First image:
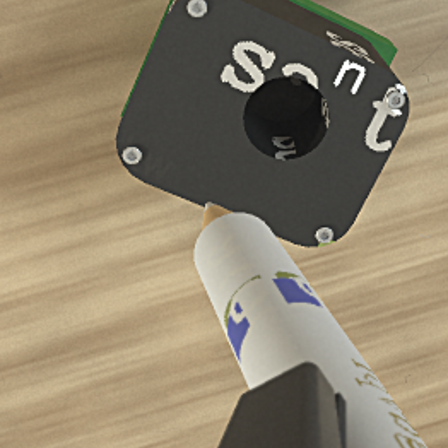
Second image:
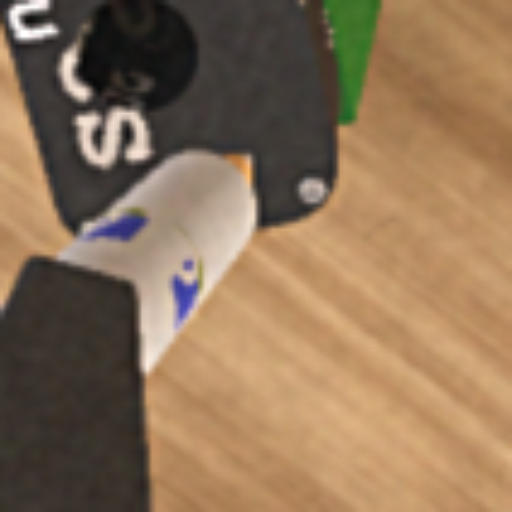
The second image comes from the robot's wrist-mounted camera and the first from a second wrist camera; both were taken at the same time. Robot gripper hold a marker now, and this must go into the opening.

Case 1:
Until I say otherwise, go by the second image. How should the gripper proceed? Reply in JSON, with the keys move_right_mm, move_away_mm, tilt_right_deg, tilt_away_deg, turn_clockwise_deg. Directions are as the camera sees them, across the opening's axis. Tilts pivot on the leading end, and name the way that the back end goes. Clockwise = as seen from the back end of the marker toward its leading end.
{"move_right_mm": -20.7, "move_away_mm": -1.4, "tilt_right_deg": 11, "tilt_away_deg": 5, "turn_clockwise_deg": 0}
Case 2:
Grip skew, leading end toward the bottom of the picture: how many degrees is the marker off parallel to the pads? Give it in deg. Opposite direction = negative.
10
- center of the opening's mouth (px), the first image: (286, 118)
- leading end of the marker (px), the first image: (208, 205)
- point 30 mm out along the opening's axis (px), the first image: (294, 159)
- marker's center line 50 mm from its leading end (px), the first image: (267, 308)
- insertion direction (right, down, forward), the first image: [-0.10, -0.34, 0.93]
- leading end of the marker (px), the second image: (245, 159)
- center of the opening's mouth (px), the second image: (137, 53)
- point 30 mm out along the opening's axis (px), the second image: (108, 119)
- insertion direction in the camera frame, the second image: [0.05, -0.27, 0.96]
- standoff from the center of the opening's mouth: 26.7 mm
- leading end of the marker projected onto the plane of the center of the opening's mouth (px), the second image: (256, 96)
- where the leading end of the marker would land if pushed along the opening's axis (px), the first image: (212, 163)
